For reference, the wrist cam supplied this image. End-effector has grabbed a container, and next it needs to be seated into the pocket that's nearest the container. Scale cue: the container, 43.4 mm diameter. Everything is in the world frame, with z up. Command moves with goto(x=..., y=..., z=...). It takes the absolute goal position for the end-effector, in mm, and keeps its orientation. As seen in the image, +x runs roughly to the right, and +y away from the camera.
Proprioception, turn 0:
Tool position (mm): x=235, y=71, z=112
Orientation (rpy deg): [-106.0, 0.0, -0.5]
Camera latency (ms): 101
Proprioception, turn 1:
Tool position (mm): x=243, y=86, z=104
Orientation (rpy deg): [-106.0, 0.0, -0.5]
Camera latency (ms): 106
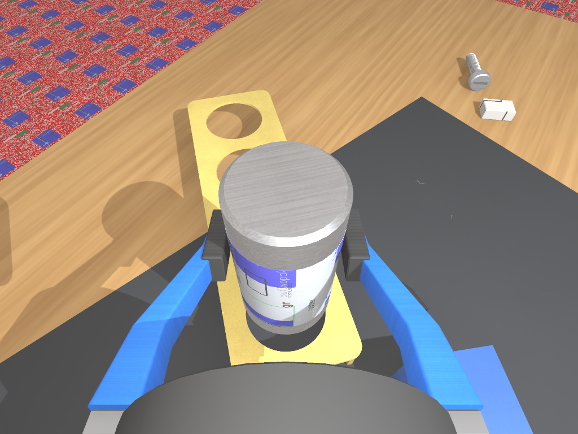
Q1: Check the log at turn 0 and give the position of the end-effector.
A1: x=235, y=71, z=112
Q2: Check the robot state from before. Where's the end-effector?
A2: x=243, y=86, z=104
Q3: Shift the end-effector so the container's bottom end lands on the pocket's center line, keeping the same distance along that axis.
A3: goto(x=243, y=86, z=104)
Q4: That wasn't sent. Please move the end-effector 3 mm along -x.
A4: goto(x=240, y=86, z=104)
